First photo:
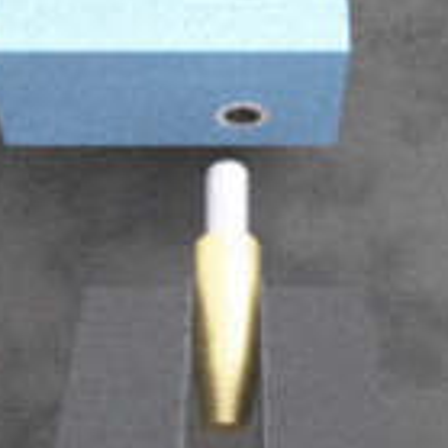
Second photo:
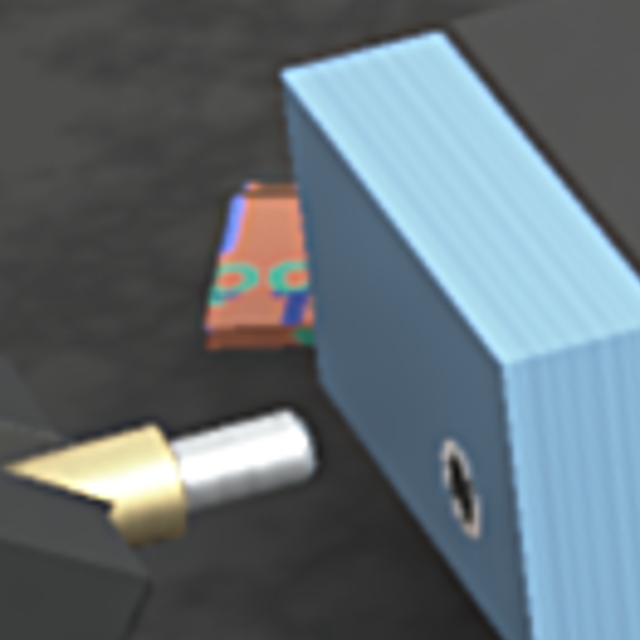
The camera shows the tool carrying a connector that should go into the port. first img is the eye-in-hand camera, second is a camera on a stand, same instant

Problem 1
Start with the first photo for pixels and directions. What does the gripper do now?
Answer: Move the connector 2.1 mm right and 6.3 mm to the far side. Then slide it straight in.
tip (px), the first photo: (227, 167)
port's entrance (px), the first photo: (242, 115)
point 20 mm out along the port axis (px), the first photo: (242, 247)
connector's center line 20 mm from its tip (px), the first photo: (226, 315)
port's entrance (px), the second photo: (461, 489)
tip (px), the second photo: (305, 444)
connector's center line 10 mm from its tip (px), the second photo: (179, 478)
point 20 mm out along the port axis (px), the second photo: (212, 557)
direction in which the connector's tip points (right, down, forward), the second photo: [0.90, -0.25, 0.36]
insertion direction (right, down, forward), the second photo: [0.90, -0.25, 0.36]
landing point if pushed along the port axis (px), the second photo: (444, 407)
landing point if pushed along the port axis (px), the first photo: (227, 95)

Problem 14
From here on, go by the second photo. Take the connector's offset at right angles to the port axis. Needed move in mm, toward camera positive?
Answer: -1.6 mm

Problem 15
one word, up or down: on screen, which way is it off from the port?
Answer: up

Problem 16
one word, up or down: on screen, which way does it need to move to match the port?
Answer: down
